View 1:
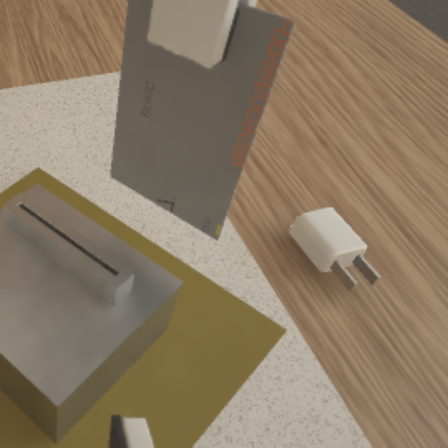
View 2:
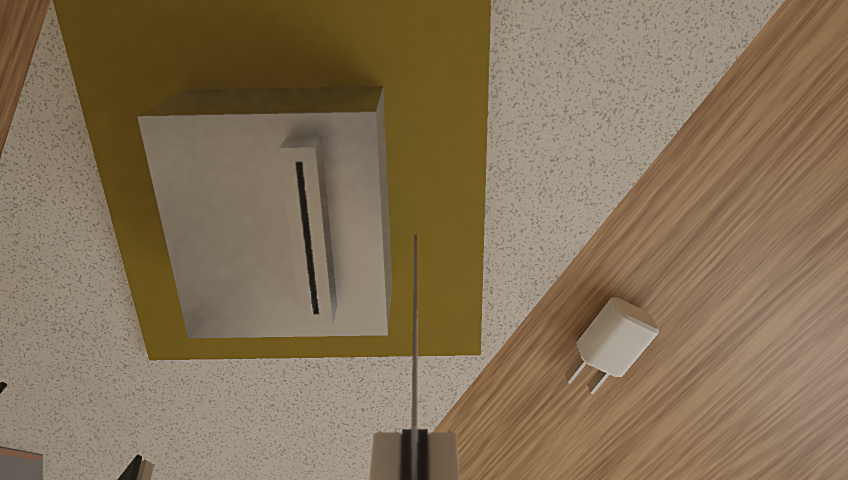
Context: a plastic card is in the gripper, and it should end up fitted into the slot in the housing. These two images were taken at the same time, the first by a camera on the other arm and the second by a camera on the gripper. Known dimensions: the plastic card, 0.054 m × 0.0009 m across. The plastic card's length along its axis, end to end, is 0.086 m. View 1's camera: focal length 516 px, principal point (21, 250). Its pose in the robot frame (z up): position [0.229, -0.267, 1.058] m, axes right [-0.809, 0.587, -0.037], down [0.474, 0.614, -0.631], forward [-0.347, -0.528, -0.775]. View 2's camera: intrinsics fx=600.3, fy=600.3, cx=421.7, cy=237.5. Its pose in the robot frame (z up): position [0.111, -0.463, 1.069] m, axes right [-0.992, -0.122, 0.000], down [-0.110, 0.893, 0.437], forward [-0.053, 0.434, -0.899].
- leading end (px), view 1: (160, 206)
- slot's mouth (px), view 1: (65, 236)
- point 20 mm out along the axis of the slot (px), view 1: (66, 202)
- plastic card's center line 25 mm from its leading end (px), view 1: (170, 158)
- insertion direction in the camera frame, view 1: [0.04, 0.63, 0.78]
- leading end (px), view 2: (415, 308)
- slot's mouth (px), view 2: (307, 242)
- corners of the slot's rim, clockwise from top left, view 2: (295, 162), (302, 162), (318, 313), (312, 313)
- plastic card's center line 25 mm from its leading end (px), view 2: (415, 352)
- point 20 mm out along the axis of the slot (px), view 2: (296, 273)
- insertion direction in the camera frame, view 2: [0.00, -0.44, 0.90]
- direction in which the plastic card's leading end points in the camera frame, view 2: [-0.01, -0.41, 0.91]
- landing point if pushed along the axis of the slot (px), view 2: (416, 296)
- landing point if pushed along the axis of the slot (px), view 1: (157, 218)
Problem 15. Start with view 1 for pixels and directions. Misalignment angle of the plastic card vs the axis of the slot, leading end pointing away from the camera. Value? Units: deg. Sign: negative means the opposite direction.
-1
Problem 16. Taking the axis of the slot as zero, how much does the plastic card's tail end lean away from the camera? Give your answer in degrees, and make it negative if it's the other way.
+1
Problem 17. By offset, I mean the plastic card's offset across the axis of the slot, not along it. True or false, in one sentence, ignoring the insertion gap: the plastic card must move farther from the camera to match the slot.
False, it must not move farther from the camera.
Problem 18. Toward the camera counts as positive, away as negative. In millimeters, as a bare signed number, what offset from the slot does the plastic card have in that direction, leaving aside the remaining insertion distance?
-17.3
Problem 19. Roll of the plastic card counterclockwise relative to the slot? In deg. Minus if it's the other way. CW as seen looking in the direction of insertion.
-1
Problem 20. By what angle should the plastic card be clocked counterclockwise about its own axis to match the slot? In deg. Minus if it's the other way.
+1
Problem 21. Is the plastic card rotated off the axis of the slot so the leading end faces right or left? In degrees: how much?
1 degree right
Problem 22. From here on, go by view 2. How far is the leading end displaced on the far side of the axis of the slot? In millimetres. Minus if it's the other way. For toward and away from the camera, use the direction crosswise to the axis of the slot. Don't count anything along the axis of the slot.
+13.1
